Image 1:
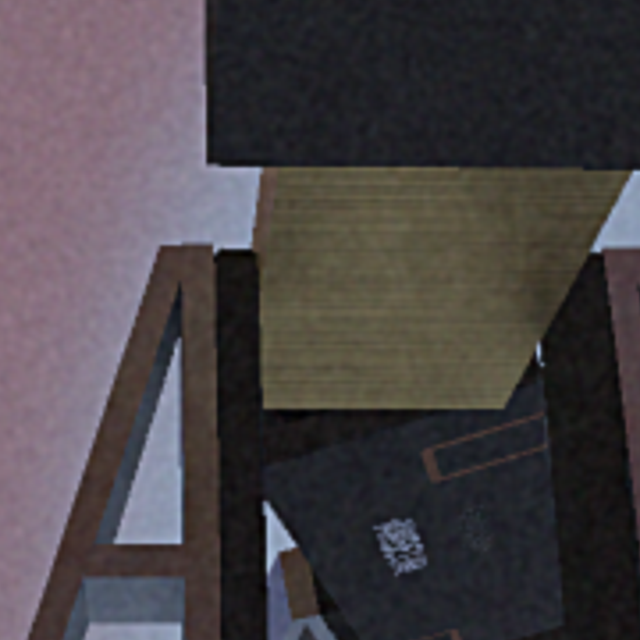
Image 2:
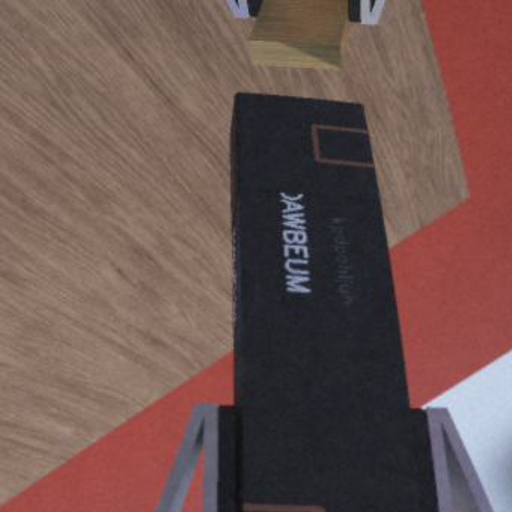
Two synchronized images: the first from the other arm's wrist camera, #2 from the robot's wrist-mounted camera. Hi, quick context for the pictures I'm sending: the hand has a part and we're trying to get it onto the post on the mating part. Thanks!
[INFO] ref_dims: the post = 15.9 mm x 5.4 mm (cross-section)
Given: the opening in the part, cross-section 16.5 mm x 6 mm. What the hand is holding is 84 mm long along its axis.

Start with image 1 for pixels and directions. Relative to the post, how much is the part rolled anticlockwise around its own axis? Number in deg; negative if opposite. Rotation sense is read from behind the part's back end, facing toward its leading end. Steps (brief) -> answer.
Across its leading end, its midline runs from [223, 399] to [521, 306]
Matched to the post, that would run from [218, 366] to [528, 340]
So it's rolled about 13° clockwise
=> -13
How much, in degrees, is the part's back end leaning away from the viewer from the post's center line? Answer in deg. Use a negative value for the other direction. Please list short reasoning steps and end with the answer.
Leading end at [372, 353]
50 mm back along its center line: [437, 533]
If it were straight, that would be at [308, 543]
The difference has a component of 46.0 px away from the viewer
At about 10.29 px/mm, that's 46.0 / 10.29 = 4.5 mm
Its back end leans asin(4.5 / 50) = 5° that way, so its leading end points toward the viewer
=> 5
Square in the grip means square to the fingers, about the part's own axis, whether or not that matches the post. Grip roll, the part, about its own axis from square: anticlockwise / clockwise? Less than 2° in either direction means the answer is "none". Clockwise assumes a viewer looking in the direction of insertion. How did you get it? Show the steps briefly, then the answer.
Across its leading end, its midline runs from [223, 399] to [521, 306]
Square in the fingers, that would run from [221, 389] to [524, 317]
So it's rolled about 4° clockwise
=> Clockwise
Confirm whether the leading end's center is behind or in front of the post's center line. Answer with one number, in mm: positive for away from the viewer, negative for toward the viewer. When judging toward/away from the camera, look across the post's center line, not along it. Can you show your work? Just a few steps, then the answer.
Image 1: leading end at [372, 353], post at [371, 366]
Image 2: leading end at [295, 120], post at [295, 54]
Let g be the gap along the axis, d the offset away from image 1's camera, and s the offset to the right in image 1
s ≈ -0.2 mm
In image 1 it looks -0.9 mm out along the axis: 0.37 g - 0.93 d = -0.9
In image 2 it looks 10.7 mm out along the axis: 0.62 g + 0.63 d - 0.48 s = 10.7
Solving: g = 11.5 mm, d = 5.5 mm
=> 5.5
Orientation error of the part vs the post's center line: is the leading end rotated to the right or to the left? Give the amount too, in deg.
13° left
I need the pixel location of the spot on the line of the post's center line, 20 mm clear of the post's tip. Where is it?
[338, 464]
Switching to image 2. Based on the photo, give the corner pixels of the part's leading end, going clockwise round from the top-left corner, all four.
[235, 90], [364, 102], [350, 148], [229, 138]
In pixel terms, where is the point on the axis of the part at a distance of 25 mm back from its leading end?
[306, 231]
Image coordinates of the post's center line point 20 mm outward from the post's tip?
[273, 129]
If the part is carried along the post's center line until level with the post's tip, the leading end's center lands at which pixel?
[306, 78]
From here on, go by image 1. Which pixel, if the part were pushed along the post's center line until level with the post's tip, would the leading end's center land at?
[394, 287]
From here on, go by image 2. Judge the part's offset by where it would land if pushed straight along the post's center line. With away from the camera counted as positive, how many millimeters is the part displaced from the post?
4.6 mm
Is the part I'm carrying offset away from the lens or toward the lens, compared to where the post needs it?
It's offset away from the lens.
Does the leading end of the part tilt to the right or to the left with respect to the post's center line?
Left
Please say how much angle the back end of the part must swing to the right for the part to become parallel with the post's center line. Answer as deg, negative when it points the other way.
-13
